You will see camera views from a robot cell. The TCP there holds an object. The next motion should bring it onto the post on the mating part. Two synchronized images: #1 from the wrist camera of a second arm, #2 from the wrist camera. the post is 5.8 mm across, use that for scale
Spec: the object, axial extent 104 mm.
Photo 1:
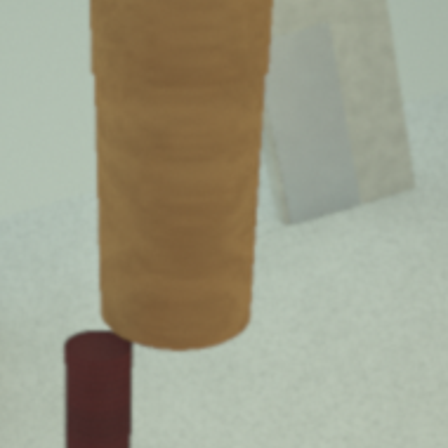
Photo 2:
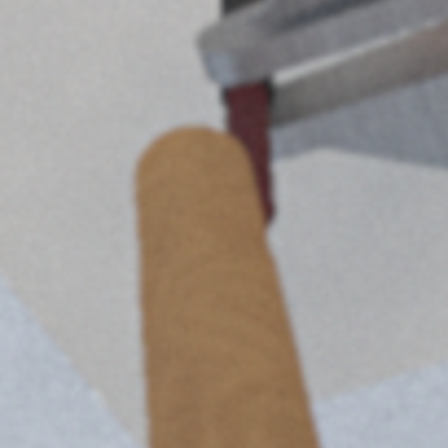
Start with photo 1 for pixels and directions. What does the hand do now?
Swing the object's back end 5 degrees to the far side, pivoting on its leading end. Shift the object 7 mm left and 5 mm to the near side. Then slide it straight on.
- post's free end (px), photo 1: [98, 344]
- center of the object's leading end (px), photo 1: [174, 312]
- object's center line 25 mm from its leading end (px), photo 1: [179, 30]
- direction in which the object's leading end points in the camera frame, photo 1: [0.03, 0.93, 0.36]
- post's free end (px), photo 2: [251, 213]
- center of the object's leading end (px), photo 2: [192, 177]
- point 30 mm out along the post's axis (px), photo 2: [256, 368]
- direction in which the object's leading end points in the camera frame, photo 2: [-0.13, -0.41, 0.90]
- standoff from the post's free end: 1 mm
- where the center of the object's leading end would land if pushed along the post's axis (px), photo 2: [192, 174]
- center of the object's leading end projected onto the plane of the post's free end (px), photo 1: [174, 320]
